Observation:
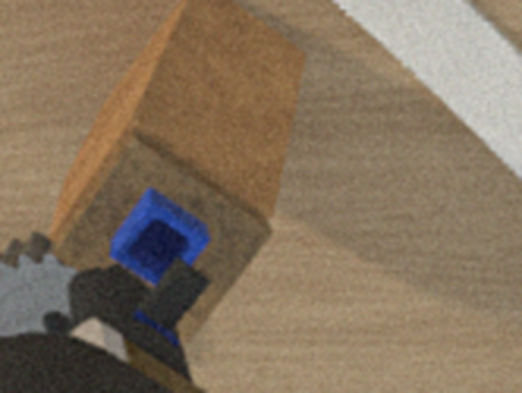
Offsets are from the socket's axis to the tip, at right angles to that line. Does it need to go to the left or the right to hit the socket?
right
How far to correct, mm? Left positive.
-7 mm
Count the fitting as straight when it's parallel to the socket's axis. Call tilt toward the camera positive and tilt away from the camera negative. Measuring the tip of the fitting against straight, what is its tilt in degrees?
+4°
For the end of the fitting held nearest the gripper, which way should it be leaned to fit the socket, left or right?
left
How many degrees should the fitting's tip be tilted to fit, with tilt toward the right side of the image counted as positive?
5°
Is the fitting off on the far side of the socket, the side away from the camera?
Yes
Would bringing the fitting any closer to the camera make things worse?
No
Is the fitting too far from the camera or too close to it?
Too far from the camera, by 5 mm.
